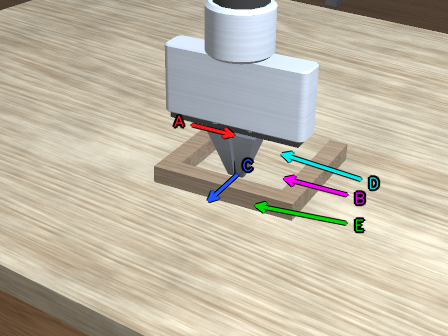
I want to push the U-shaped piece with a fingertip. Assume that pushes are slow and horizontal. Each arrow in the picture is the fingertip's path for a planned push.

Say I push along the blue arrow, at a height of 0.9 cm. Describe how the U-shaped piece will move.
It slides along with almost no turn.
